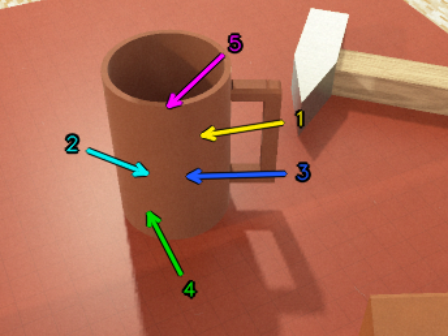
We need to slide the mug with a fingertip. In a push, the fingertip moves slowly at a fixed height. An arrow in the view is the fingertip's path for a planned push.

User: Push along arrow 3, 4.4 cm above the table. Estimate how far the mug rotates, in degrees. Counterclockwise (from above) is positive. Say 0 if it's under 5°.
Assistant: -19

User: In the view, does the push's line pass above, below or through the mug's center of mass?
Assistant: Below it

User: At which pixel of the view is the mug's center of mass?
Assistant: (183, 144)

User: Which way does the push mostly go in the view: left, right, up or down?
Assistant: left

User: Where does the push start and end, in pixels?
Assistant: From (284, 173) to (188, 176)
